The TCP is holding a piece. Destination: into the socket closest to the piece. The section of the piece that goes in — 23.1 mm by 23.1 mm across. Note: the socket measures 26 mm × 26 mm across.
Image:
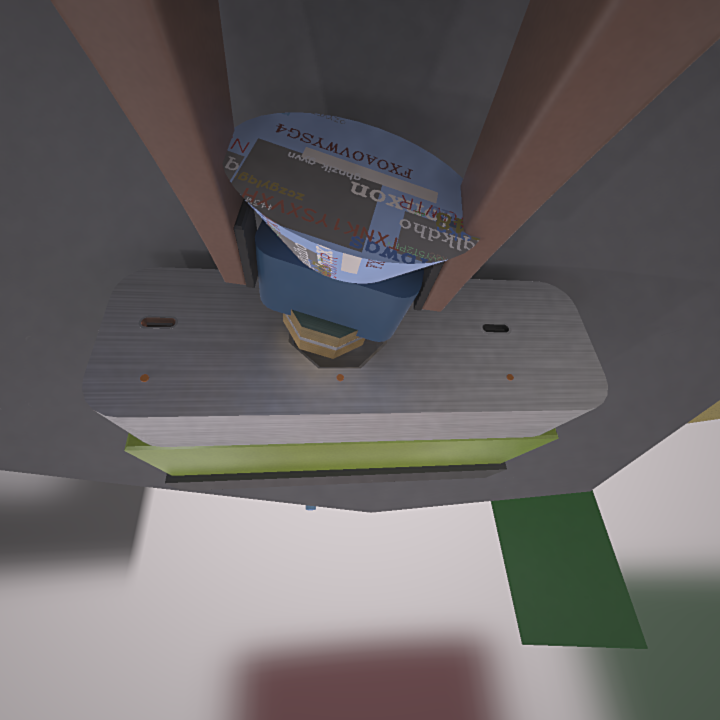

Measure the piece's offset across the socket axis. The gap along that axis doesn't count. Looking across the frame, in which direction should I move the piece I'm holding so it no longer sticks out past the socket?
To the right.
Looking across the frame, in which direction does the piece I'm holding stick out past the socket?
To the left.
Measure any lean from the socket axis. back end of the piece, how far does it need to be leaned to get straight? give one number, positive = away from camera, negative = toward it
+3°
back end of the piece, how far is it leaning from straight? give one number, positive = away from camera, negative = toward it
-3°
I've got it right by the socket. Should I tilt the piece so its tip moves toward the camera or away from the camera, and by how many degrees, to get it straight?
Tip toward the camera, 3°
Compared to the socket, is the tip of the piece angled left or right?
Left.
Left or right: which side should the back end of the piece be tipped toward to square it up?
Left
